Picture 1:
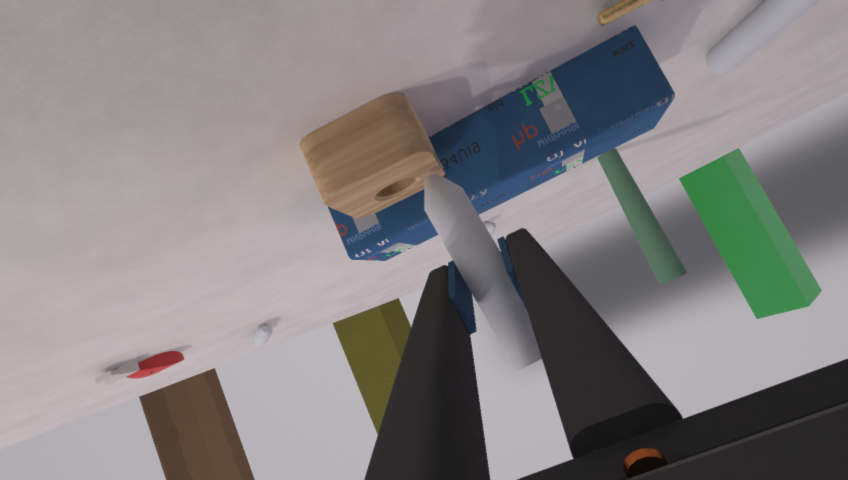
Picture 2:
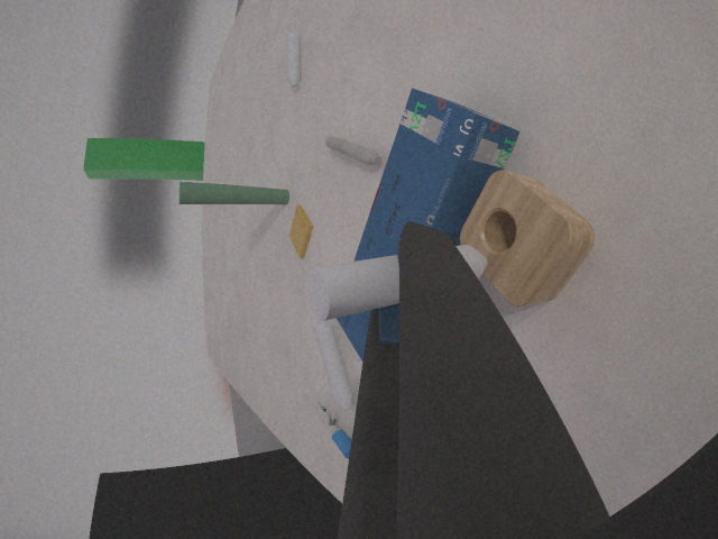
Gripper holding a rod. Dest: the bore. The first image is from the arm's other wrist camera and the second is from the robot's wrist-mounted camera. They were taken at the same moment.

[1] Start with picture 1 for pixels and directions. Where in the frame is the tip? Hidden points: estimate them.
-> (431,177)
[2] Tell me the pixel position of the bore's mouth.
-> (397,189)
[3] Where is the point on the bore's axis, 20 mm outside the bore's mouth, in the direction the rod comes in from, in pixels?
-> (422,245)
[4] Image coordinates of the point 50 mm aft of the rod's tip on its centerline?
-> (513,319)
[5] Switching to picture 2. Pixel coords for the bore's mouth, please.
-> (497,231)
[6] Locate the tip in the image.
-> (482,261)
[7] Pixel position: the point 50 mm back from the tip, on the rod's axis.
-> (360,286)
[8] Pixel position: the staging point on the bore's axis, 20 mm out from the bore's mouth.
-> (458,228)
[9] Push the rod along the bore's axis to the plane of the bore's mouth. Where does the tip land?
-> (486,261)
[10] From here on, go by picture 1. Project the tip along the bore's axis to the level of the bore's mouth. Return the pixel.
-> (428,171)
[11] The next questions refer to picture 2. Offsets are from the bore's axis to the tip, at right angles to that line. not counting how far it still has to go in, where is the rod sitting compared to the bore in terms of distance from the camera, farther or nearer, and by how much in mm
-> farther, 5.0 mm
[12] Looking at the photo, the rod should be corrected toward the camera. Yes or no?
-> Yes
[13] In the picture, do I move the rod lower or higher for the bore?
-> Move it higher in the picture.
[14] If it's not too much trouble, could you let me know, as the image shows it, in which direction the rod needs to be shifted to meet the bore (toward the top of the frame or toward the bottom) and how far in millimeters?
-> Toward the top of the frame, 10.6 mm
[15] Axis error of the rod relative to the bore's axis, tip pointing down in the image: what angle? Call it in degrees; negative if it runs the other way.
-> -7
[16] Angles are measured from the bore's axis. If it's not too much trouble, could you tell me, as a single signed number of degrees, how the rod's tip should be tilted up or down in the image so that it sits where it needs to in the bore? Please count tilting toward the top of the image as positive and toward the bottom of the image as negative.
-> -7°
